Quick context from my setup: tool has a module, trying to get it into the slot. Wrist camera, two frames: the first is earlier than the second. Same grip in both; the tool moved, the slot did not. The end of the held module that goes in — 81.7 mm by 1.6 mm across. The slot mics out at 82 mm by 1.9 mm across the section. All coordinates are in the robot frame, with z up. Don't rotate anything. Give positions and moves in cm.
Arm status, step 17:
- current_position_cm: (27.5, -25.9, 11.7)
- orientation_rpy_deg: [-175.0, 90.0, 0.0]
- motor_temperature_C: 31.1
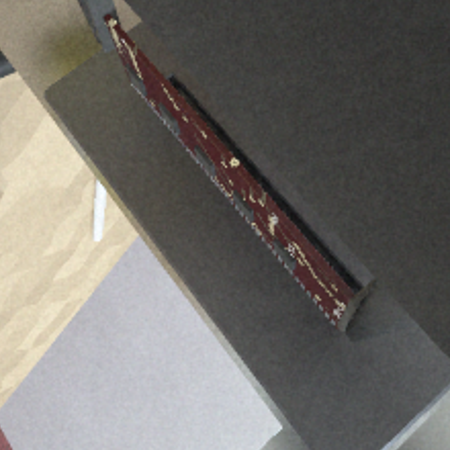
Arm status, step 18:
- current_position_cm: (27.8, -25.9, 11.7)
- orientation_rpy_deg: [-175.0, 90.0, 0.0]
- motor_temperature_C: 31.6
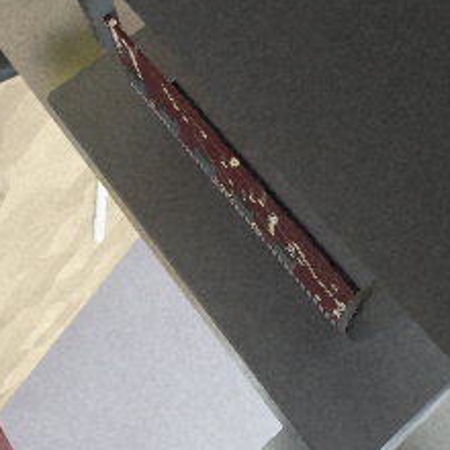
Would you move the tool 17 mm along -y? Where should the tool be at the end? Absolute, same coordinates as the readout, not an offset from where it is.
(27.8, -27.6, 11.7)
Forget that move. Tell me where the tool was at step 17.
(27.5, -25.9, 11.7)
